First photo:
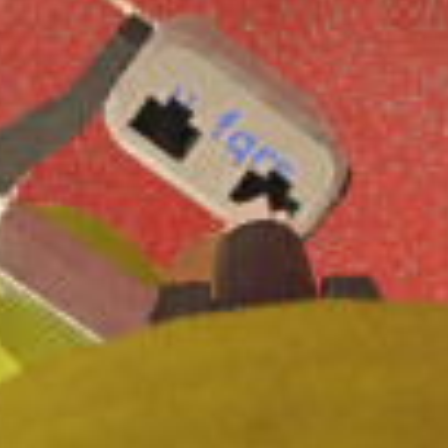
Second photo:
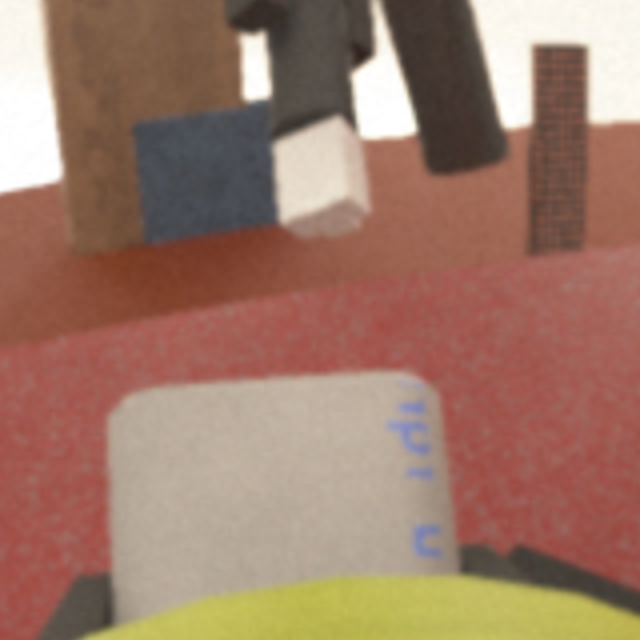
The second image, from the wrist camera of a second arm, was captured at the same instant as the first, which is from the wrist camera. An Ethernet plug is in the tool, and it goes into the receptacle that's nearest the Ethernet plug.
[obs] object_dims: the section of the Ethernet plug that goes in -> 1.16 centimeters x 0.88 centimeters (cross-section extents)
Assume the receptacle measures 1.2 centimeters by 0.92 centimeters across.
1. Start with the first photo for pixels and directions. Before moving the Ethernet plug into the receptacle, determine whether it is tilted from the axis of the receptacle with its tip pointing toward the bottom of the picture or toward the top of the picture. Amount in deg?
0°
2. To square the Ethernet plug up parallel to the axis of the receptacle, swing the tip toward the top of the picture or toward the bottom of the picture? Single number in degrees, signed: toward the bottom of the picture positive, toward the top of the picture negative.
0
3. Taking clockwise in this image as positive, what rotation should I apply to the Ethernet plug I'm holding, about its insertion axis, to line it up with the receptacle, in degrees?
-33°
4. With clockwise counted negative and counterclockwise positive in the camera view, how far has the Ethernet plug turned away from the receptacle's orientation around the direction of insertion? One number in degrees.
-33°
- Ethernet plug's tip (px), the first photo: [258, 235]
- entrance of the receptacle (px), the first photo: [264, 200]
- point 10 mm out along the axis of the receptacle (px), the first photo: [266, 214]
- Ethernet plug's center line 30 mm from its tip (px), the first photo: [265, 299]
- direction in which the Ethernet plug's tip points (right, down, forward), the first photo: [-0.08, -0.28, 0.96]
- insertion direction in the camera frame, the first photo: [-0.08, -0.27, 0.96]
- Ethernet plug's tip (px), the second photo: [325, 219]
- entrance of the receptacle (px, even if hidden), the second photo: [360, 388]
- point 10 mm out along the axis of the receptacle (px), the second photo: [353, 322]
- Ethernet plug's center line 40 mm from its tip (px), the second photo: [304, 23]
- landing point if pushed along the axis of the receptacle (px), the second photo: [343, 389]
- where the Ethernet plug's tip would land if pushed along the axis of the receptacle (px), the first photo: [253, 194]
